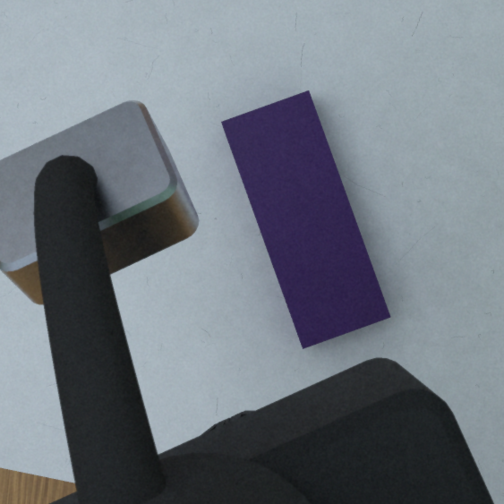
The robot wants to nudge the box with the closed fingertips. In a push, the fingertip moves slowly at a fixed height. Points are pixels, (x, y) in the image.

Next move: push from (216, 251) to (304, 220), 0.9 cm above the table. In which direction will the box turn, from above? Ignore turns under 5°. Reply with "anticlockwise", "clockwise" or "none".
none
